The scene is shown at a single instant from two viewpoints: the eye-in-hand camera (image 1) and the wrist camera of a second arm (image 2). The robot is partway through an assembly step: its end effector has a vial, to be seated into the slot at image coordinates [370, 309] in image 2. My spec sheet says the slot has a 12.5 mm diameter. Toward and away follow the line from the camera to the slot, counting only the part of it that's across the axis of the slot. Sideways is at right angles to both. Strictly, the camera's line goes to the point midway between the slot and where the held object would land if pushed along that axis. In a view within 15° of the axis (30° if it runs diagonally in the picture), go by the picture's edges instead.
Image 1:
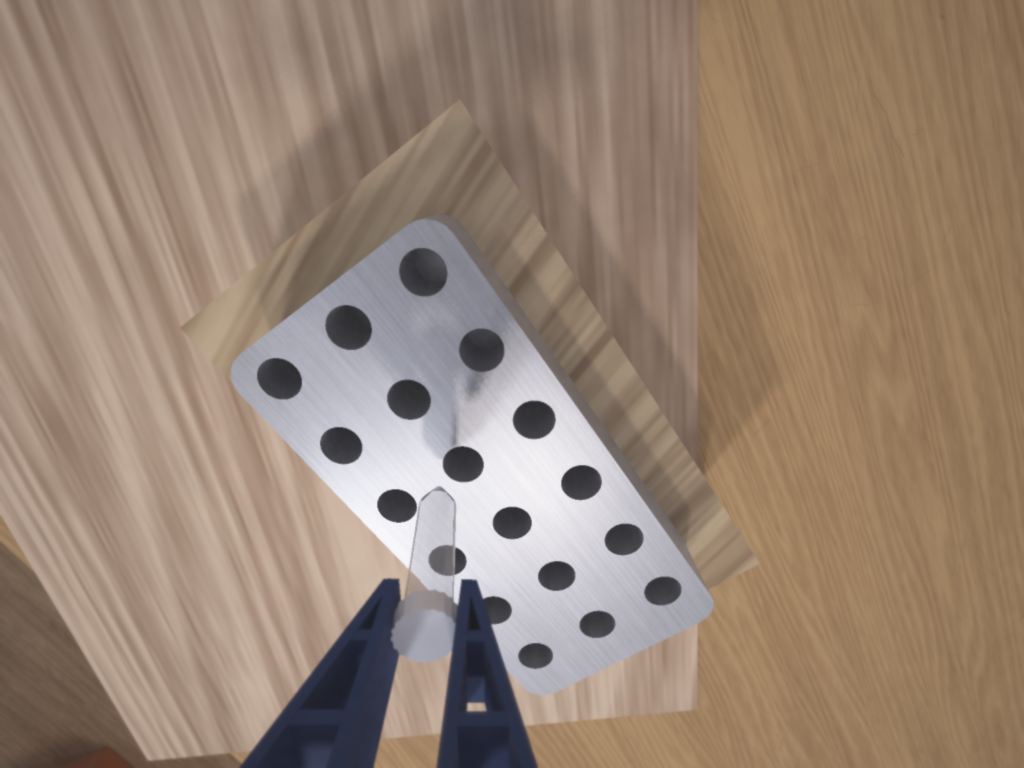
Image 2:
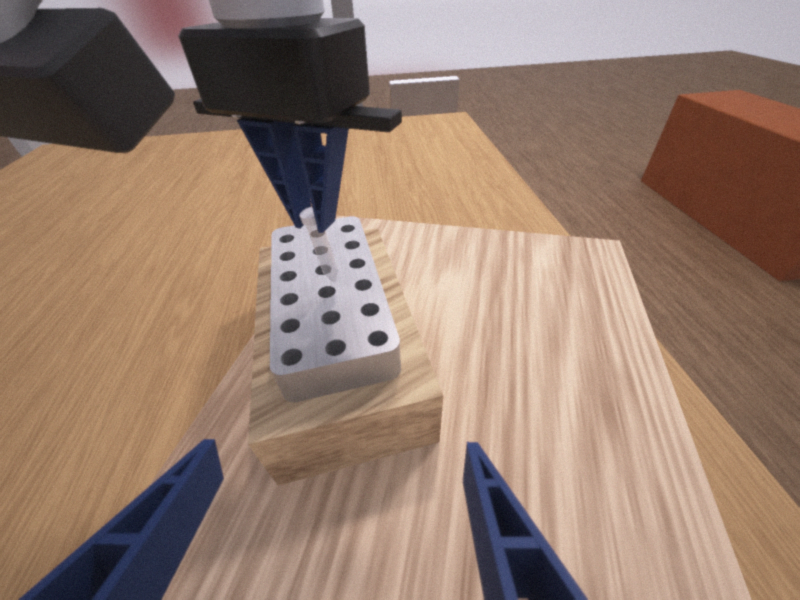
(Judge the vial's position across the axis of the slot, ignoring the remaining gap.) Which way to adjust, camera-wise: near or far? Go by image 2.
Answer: Near.

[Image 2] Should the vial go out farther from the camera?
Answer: No

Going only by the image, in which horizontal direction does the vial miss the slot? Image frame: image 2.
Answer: Leftward

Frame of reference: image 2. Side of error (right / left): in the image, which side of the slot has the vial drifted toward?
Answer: Left

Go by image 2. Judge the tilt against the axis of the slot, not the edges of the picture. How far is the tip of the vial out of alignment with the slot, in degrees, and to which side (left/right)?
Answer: 6 degrees, right
